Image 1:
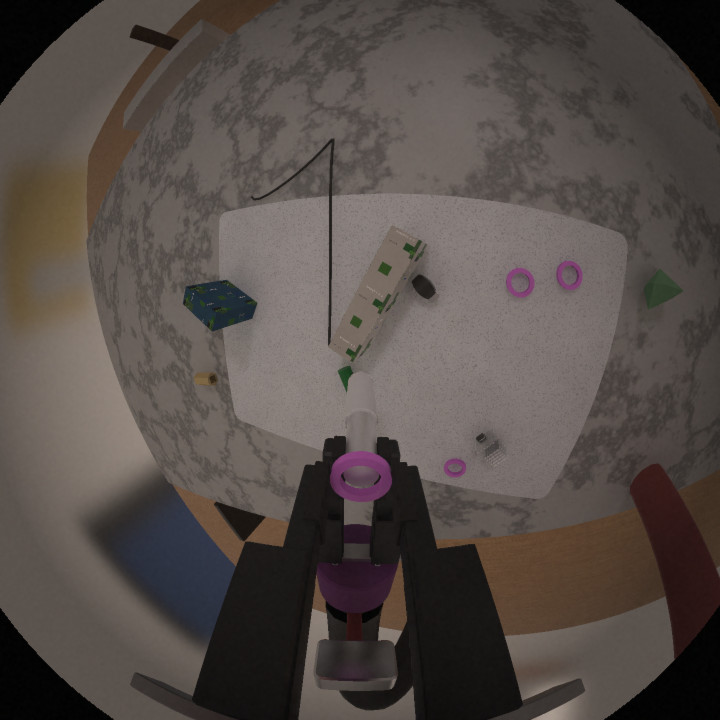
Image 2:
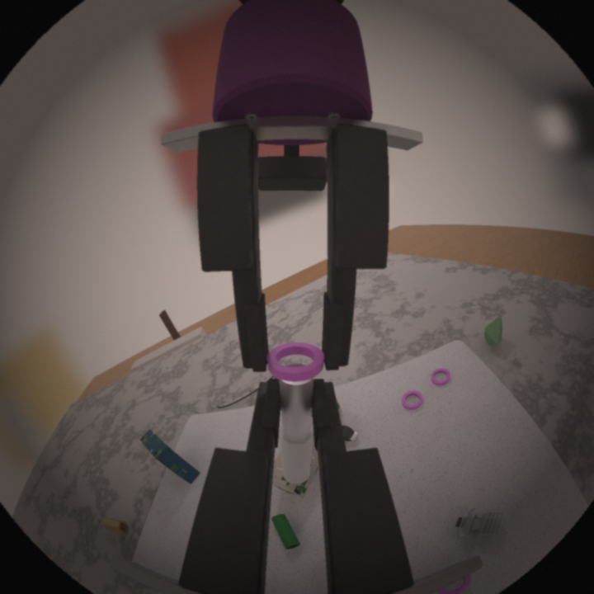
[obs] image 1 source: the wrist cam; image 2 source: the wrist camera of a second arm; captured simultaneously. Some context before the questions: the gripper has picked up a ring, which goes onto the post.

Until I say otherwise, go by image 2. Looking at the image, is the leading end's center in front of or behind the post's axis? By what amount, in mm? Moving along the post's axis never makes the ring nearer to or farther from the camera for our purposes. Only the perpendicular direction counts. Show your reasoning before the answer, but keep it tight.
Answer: Image 2: leading end at [295, 364], post at [296, 373]
Image 1: leading end at [361, 474], post at [361, 474]
Let g be the gap along the axis, d the offset away from image 2's camera, and s the offset to the right in image 2
s ≈ -0.3 mm
In image 2 it looks 4.9 mm out along the axis: 0.78 g + 0.62 d = 4.9
In image 1 it looks -0.3 mm out along the axis: 0.68 g - 0.73 d + 0.03 s = -0.3
Solving: g = 3.4 mm, d = 3.6 mm
So: behind, 3.6 mm
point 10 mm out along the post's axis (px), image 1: [361, 488]
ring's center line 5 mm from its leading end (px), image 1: [360, 480]
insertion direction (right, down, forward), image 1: [0.00, -0.31, 0.95]
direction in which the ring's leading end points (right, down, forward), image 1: [0.03, -0.29, 0.96]
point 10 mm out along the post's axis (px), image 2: [296, 358]
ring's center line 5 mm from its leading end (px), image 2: [295, 357]
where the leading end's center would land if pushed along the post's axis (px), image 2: [295, 369]
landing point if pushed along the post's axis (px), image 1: [361, 469]
